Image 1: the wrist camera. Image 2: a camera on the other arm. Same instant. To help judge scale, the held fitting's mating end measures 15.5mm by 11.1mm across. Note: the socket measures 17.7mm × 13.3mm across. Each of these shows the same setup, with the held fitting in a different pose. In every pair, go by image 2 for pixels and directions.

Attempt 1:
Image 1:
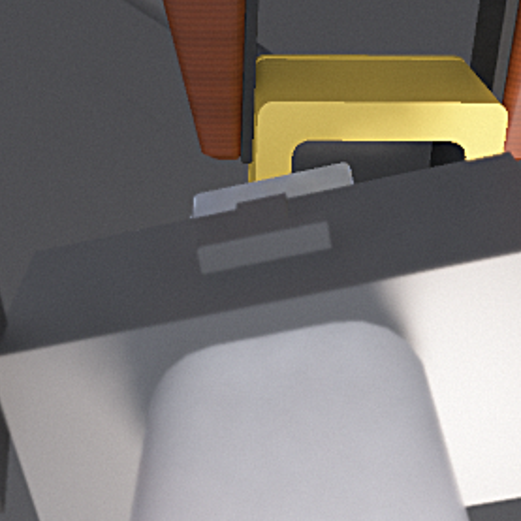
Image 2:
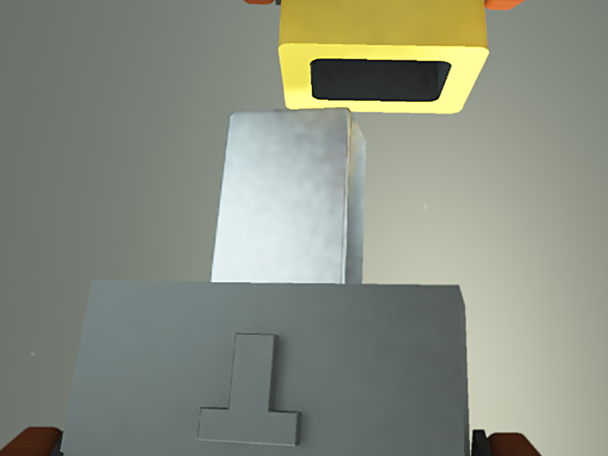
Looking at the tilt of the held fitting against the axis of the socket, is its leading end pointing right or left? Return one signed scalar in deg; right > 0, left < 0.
2
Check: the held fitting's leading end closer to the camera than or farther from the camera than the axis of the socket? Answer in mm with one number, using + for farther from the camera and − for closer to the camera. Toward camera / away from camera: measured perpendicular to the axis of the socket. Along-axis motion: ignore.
1
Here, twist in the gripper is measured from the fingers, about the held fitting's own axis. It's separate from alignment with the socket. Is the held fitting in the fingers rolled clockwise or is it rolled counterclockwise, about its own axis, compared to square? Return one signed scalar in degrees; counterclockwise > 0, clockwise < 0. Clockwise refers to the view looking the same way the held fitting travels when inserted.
13
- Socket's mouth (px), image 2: (378, 81)
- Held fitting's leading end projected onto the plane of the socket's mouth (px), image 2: (301, 82)

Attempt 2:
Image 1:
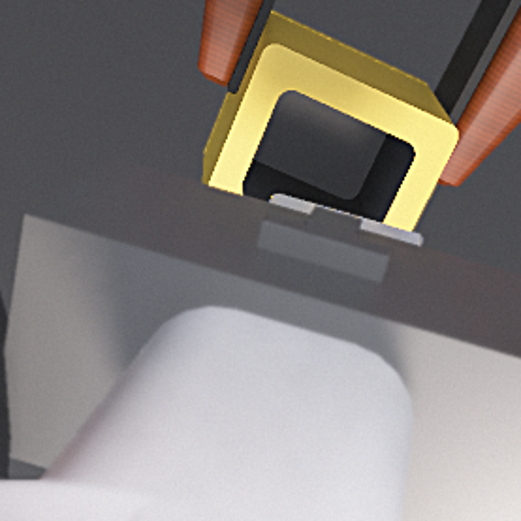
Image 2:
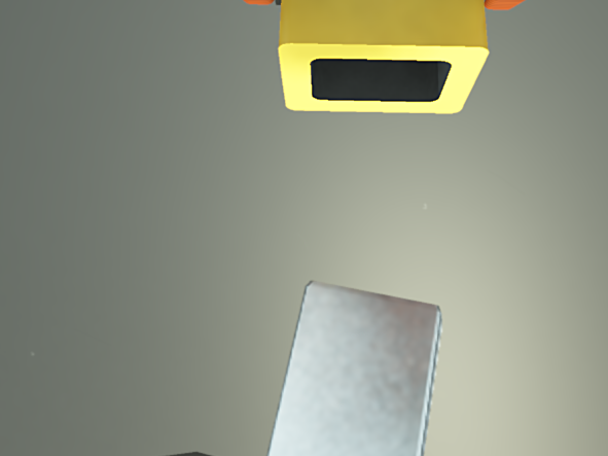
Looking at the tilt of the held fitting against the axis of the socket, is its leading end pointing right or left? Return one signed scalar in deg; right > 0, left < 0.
11
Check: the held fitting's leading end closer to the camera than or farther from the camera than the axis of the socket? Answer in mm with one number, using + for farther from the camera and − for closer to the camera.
3
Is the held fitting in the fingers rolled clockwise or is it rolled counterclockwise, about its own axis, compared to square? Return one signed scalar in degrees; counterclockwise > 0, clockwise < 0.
-13
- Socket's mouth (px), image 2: (378, 81)
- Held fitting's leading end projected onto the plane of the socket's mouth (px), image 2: (375, 89)

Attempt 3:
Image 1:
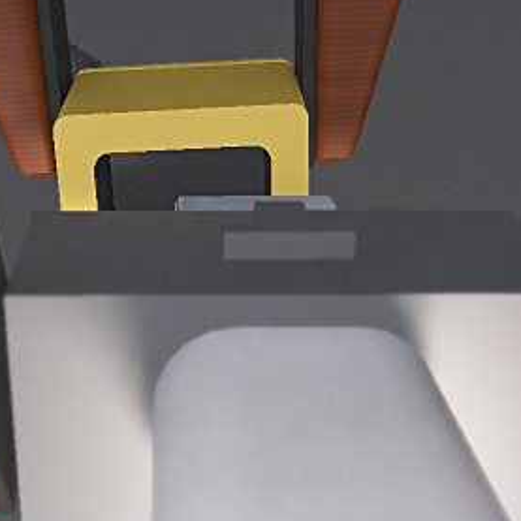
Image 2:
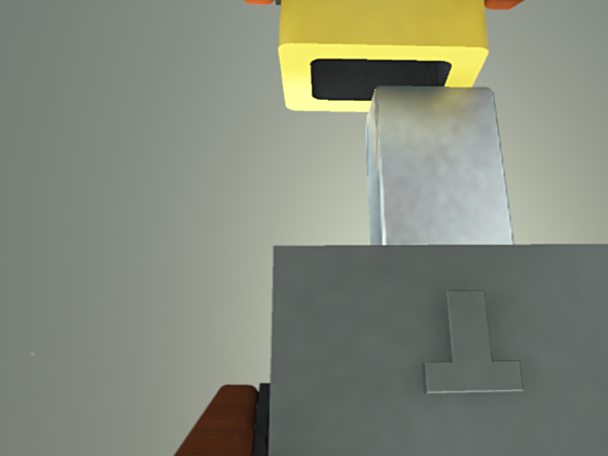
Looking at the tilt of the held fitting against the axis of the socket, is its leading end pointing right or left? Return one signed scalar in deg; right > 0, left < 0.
-2
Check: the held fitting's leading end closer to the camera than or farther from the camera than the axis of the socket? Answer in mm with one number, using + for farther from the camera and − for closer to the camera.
4
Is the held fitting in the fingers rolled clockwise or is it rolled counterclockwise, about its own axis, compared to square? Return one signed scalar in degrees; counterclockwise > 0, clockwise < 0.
0
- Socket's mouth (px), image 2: (378, 81)
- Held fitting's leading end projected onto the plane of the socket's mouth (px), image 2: (426, 92)

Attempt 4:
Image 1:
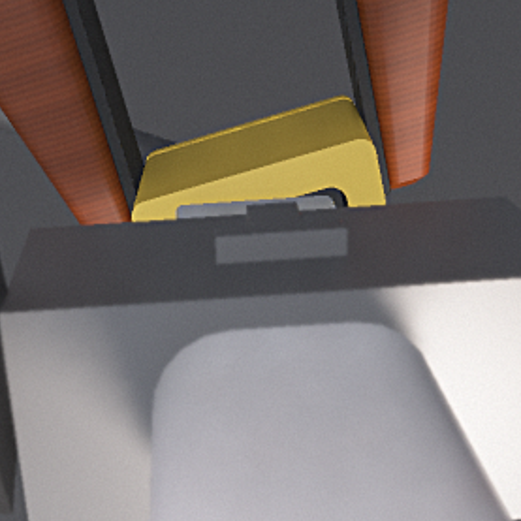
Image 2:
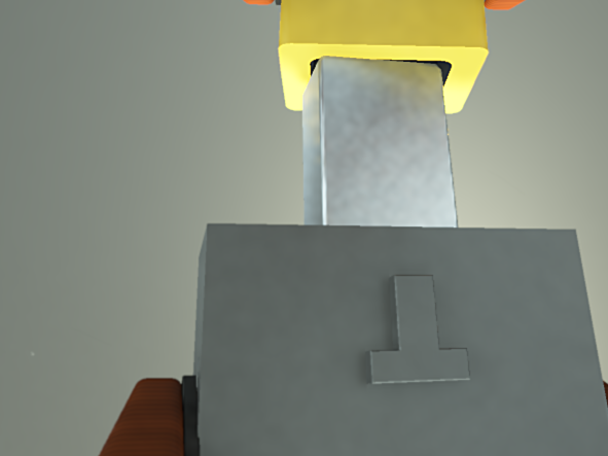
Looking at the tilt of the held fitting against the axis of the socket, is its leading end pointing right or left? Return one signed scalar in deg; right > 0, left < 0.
-3
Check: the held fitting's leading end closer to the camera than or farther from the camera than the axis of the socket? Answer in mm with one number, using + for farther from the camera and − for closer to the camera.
-2
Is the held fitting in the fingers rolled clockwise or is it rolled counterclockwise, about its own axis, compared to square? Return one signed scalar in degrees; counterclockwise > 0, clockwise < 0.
4
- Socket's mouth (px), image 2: (378, 81)
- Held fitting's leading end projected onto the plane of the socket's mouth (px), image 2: (369, 74)

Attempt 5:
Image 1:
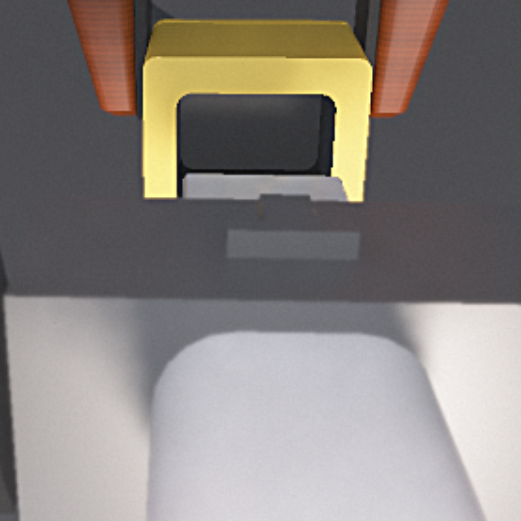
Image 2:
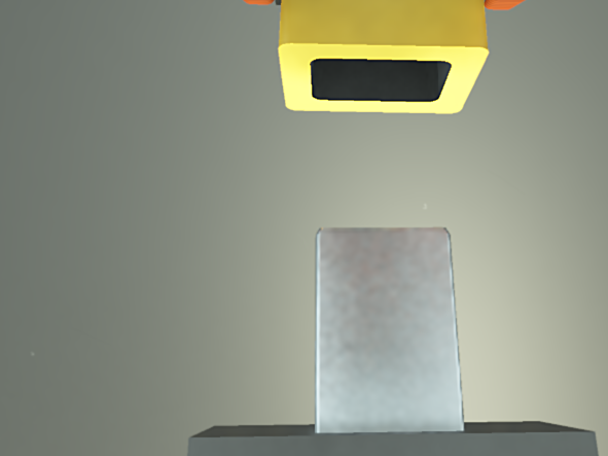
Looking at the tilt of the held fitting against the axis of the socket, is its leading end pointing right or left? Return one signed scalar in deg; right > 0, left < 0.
-1
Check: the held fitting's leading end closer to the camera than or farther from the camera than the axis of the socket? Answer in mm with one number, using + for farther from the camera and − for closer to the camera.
2
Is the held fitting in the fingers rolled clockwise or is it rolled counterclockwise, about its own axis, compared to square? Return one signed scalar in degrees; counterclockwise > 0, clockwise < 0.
-1
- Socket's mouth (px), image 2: (378, 81)
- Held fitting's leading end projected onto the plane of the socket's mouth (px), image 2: (377, 88)

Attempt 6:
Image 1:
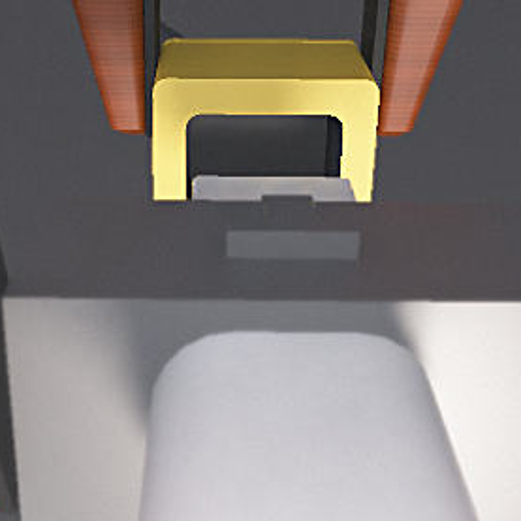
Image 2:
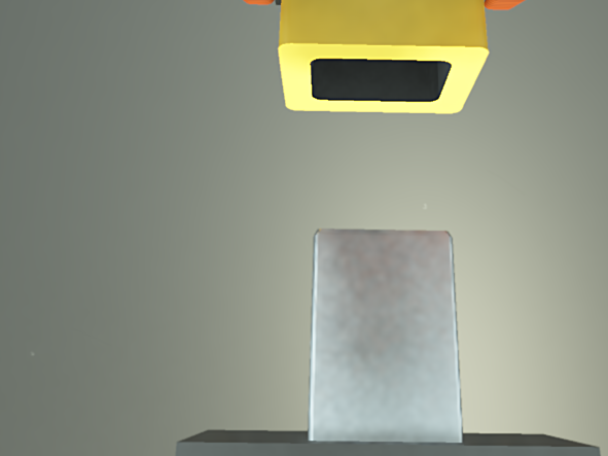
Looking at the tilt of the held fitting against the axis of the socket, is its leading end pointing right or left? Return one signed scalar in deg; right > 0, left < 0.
0
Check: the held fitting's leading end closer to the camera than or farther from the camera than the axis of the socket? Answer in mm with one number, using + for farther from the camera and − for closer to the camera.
0
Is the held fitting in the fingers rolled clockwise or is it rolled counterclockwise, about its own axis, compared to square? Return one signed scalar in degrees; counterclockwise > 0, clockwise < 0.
0
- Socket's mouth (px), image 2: (378, 81)
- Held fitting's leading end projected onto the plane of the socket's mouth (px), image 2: (378, 81)
